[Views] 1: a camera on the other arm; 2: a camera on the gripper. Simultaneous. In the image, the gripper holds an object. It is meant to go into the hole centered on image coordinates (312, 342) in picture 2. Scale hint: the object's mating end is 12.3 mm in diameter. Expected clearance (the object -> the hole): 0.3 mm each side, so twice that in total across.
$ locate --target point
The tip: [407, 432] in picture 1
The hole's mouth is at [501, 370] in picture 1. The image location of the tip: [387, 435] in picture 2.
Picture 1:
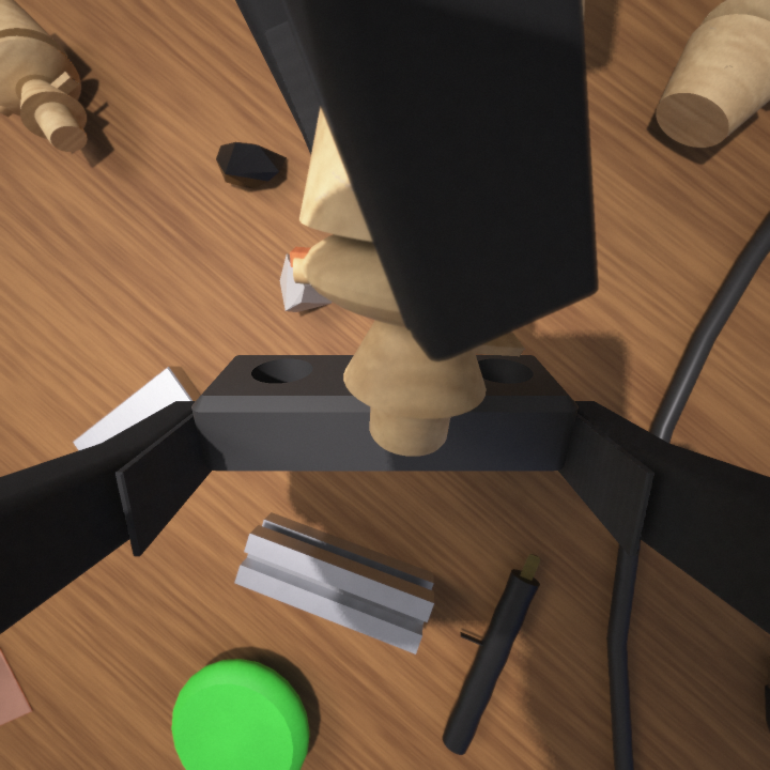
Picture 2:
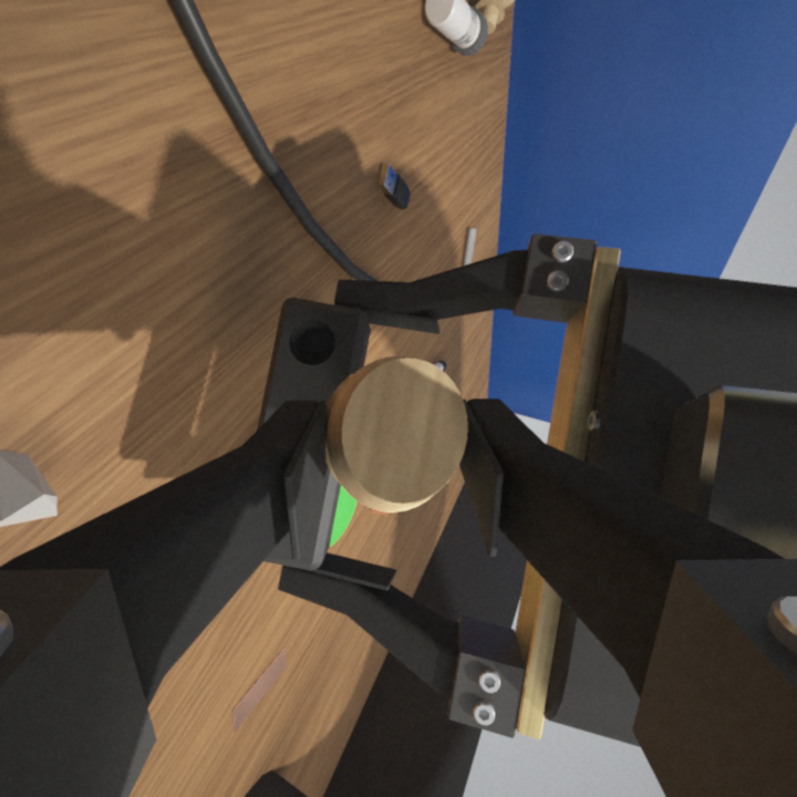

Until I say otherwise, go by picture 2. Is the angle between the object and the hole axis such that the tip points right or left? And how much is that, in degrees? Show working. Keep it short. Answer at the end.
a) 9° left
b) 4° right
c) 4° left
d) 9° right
Tip at [387, 435]
50 mm back along its center line: [404, 429]
If it were straight, that would be at [382, 449]
The difference has a component of 22.1 px right
At about 6.4 px/mm, that's 22.1 / 6.4 = 3.5 mm
Its rear end leans asin(3.5 / 50) = 4° that way, so its tip points left
Answer: c
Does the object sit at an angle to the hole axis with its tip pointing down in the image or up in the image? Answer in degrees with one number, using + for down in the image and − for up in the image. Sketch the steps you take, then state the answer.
Tip at [387, 435]
50 mm back along its center line: [404, 429]
If it were straight, that would be at [382, 449]
The difference has a component of 19.5 px up in the image
At about 6.42 px/mm, that's 19.5 / 6.42 = 3.0 mm
Its rear end leans asin(3.0 / 50) = 3° that way, so its tip points down in the image
Answer: 3
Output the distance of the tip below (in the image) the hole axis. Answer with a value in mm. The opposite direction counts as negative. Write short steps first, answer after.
Tip at [387, 435], hole at [312, 342]
Gap along the axis ≈ 0.7 mm
Pushed straight in, it lands at [387, 435]
Its miss has a component of 92.7 px down in the image
Scale that way ≈ 3.57 px/mm
Offset = 92.7 / 3.57 = 26.0 mm
Answer: 26.0
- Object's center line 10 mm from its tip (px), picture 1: [414, 377]
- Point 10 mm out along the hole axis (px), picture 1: [508, 325]
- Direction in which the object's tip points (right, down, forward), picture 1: [-0.07, 0.87, 0.49]
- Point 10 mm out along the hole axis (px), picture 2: [304, 335]
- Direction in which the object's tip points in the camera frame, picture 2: [-0.08, 0.11, 0.99]
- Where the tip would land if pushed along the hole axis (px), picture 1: [407, 436]
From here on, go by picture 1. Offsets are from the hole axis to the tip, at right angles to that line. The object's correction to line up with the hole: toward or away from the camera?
Away
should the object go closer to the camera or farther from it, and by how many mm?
farther from the camera, 29.5 mm
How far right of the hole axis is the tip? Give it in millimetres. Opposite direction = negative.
-15.7
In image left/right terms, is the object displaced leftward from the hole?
Yes
